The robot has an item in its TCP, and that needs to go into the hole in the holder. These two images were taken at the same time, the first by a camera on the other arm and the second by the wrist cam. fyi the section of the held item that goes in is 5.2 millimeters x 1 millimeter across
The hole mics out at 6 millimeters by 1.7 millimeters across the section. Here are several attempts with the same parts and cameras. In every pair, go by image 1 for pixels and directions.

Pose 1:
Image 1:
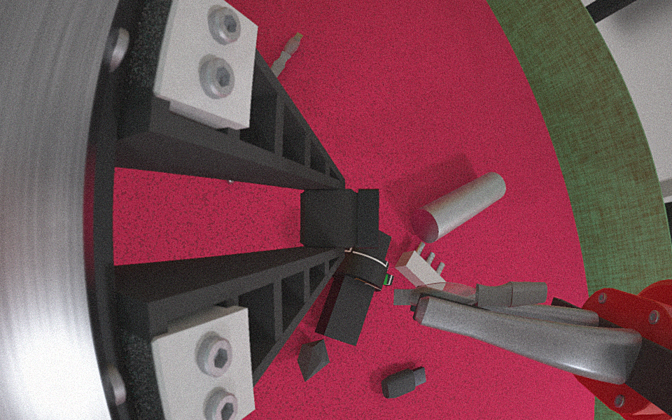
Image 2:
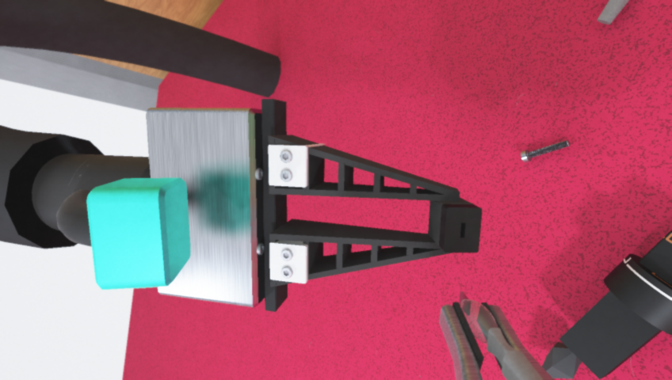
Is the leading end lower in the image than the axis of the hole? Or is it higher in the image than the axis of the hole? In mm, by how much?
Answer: lower, 25 mm
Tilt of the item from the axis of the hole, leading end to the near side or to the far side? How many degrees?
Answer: 0 degrees
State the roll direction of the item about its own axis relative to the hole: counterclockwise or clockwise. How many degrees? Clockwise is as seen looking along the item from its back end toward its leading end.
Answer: 0 degrees
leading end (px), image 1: (393, 296)

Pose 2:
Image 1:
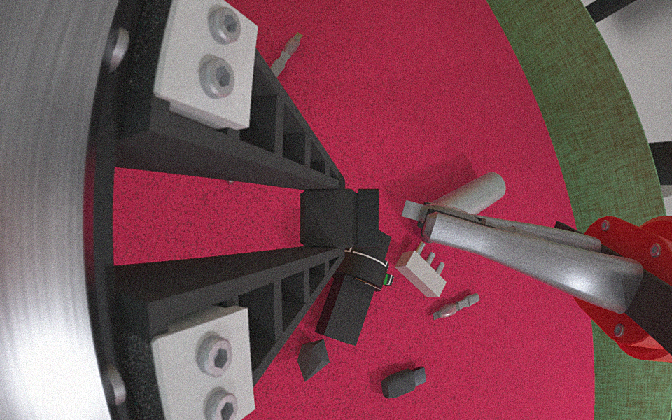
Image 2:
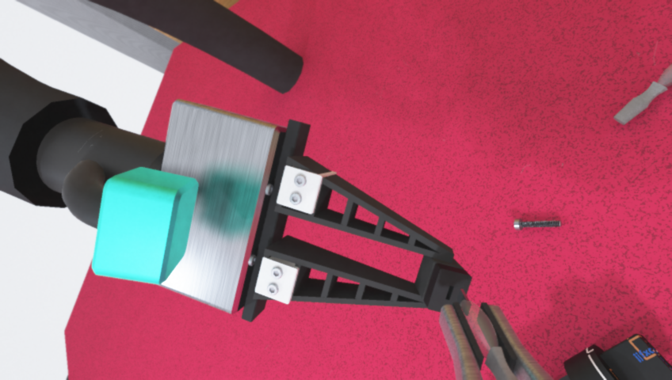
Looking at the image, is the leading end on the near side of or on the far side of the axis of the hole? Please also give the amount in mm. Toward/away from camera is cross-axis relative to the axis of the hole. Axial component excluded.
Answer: 0 mm
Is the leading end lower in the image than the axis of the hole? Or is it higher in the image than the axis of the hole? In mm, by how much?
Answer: higher, 3 mm
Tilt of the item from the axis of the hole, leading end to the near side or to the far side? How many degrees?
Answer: near side, 6 degrees
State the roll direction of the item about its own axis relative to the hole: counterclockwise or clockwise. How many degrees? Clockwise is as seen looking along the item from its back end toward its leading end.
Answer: counterclockwise, 11 degrees
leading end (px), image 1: (403, 207)

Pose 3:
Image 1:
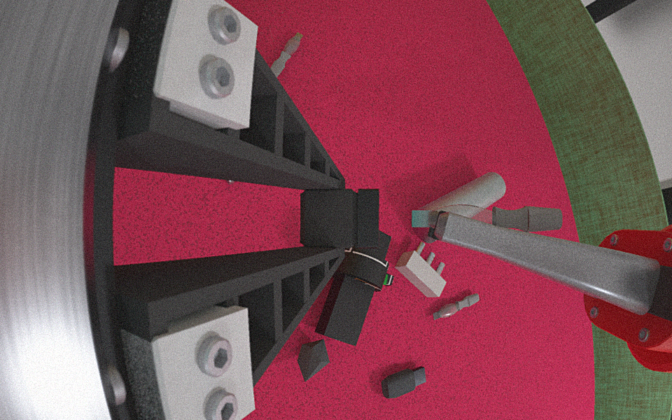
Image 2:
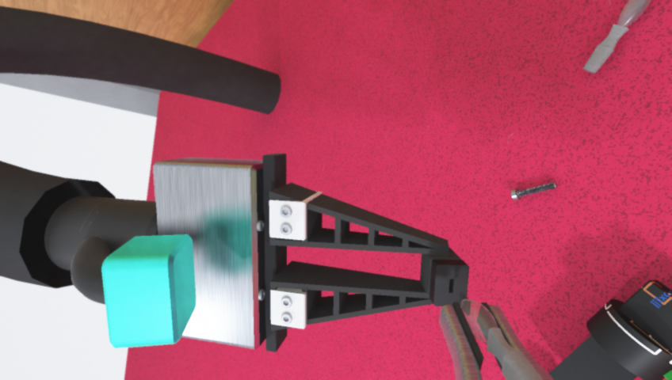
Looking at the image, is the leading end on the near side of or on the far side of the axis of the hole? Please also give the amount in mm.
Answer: 0 mm
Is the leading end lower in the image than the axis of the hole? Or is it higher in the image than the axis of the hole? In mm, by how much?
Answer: 0 mm
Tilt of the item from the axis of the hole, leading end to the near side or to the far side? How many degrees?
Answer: 0 degrees
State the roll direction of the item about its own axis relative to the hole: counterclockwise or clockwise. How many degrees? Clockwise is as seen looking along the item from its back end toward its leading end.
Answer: 0 degrees
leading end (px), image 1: (411, 218)

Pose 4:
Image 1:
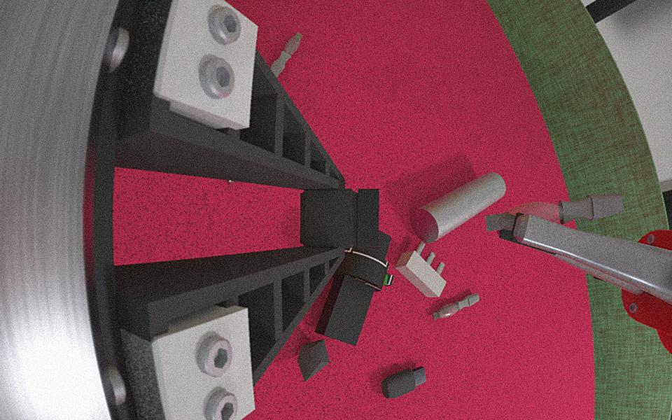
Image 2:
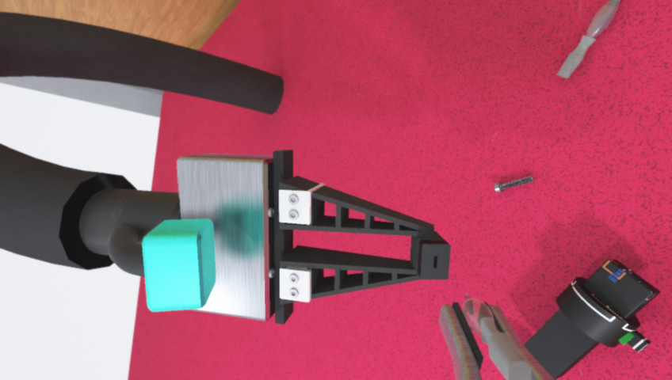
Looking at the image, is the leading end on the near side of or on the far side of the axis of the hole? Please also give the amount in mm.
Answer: far side, 1 mm
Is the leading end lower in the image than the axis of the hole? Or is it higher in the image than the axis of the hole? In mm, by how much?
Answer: lower, 1 mm
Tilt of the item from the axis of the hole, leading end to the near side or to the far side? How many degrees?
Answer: far side, 9 degrees
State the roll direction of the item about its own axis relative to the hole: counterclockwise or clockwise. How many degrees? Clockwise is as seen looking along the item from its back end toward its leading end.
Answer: counterclockwise, 5 degrees
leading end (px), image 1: (486, 223)
